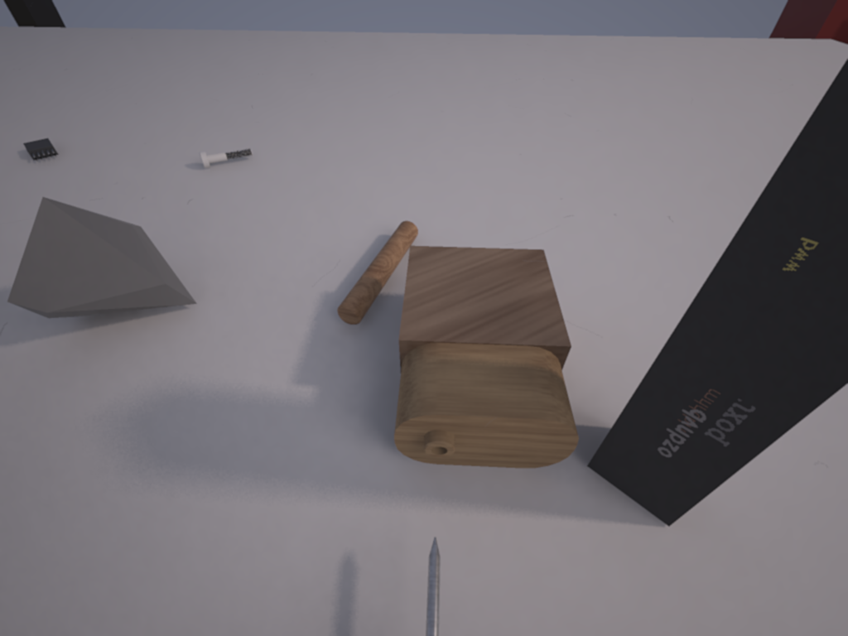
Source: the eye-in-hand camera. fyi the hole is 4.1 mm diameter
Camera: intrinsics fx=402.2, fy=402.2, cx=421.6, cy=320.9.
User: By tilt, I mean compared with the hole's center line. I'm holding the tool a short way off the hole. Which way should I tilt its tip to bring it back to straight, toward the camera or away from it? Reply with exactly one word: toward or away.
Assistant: away
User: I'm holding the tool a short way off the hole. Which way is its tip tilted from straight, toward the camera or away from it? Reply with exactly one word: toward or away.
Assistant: toward
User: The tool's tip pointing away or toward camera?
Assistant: toward
